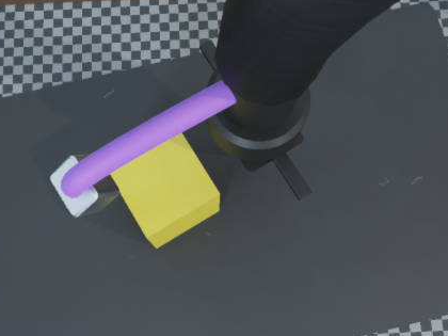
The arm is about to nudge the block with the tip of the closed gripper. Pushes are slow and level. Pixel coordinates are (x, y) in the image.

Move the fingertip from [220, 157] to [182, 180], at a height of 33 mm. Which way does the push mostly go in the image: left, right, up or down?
left

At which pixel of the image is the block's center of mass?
[166, 190]

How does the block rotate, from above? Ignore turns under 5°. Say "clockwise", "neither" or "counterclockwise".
neither
